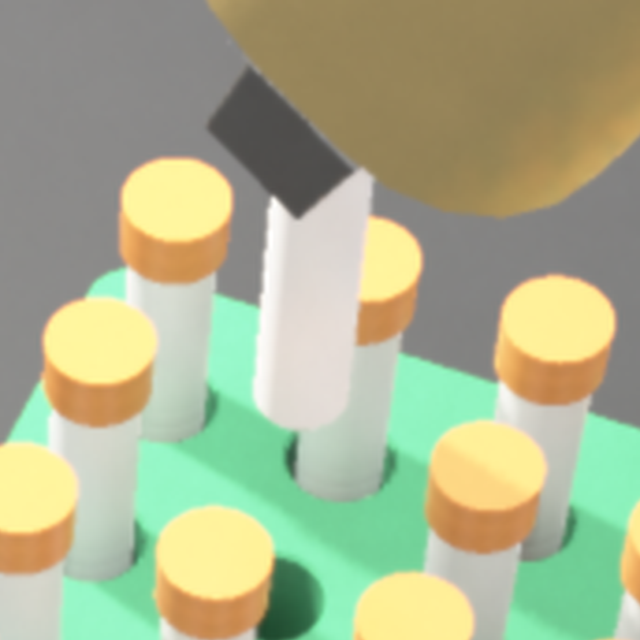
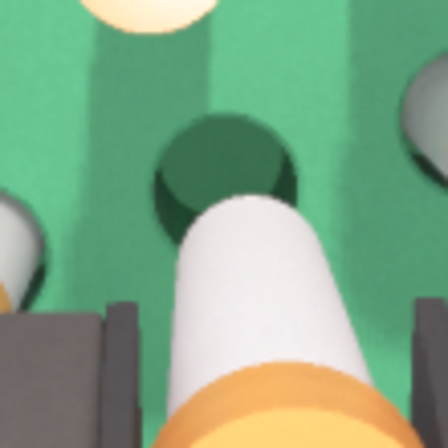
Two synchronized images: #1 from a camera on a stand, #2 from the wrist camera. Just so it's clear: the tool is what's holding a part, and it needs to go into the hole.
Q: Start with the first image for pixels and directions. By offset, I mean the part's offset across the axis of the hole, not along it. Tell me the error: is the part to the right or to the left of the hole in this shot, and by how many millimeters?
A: To the right, 1.1 millimeters

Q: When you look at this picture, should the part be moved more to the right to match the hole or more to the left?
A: left

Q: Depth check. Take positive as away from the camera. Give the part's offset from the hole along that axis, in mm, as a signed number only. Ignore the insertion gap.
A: +1.0

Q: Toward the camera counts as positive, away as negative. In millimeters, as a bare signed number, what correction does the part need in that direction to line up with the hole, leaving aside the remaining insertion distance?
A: 1.0

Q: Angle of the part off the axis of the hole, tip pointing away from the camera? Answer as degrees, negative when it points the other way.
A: 0

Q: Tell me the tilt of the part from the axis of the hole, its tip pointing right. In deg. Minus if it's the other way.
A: 0
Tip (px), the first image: [300, 398]
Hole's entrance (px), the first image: [270, 596]
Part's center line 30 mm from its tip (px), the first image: [316, 247]
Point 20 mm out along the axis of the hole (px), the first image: [280, 508]
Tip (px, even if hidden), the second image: [251, 270]
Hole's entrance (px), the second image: [225, 191]
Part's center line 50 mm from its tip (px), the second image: [274, 426]
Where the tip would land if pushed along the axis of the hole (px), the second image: [238, 196]
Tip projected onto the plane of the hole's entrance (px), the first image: [279, 592]

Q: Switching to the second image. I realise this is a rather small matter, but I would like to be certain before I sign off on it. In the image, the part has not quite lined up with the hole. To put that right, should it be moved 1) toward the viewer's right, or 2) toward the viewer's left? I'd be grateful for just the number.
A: 2

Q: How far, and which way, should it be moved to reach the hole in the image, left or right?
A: 1.4 mm left
